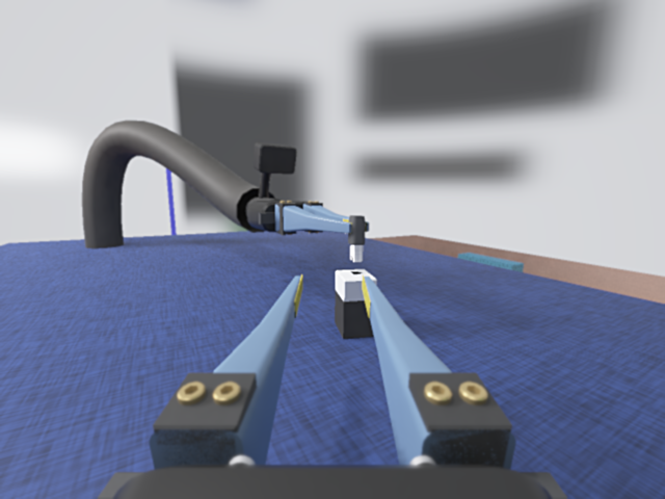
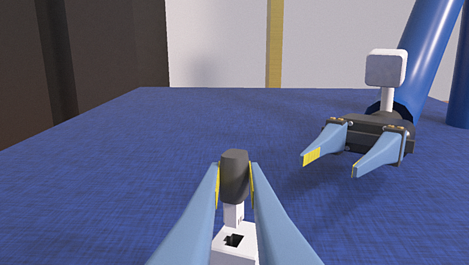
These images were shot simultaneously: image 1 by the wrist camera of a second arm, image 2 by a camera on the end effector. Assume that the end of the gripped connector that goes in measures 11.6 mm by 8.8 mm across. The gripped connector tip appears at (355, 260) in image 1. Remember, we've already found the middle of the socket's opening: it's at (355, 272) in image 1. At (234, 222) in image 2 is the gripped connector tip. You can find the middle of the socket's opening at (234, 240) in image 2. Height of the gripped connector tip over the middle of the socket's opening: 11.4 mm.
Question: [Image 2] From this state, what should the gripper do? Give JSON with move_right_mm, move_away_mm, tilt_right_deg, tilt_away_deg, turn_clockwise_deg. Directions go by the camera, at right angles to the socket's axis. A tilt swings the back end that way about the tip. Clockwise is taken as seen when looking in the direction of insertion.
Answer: {"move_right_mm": 0.1, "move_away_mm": 0.2, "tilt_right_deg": 0, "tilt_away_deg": 0, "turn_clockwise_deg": 0}
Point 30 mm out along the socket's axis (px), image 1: (356, 239)
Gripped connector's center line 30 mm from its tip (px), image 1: (356, 227)
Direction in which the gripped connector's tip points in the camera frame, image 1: [-0.01, 0.98, 0.19]
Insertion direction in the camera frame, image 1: [-0.01, 0.98, 0.18]
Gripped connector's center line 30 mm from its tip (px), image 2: (234, 171)
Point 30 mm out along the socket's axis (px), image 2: (234, 191)
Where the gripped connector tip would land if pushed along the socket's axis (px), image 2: (234, 240)
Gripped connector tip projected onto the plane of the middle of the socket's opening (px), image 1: (355, 272)
